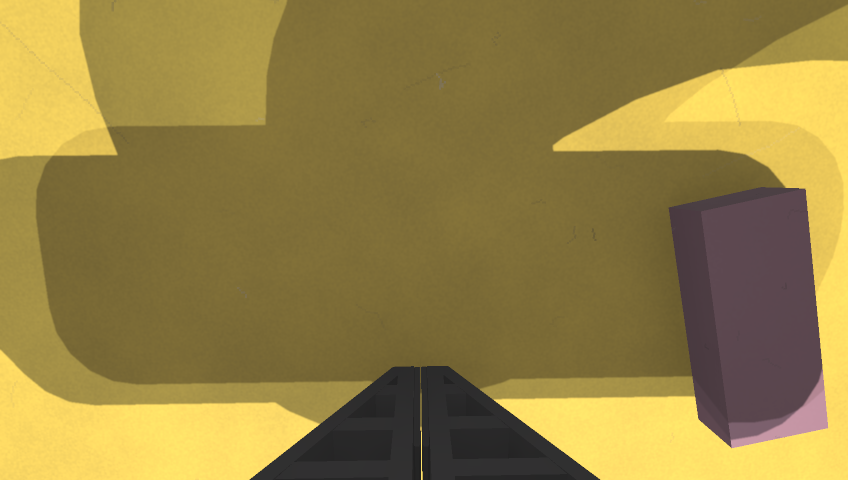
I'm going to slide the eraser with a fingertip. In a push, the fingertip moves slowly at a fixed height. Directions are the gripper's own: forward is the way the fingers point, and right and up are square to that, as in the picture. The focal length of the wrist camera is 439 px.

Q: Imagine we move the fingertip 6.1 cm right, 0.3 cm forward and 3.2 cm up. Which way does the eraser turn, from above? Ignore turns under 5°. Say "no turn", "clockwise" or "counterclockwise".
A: clockwise

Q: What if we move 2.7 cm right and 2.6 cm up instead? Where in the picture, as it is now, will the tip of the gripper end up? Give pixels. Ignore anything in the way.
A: (552, 274)

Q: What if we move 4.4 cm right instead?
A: (626, 386)

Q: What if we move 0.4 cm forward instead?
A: (420, 379)
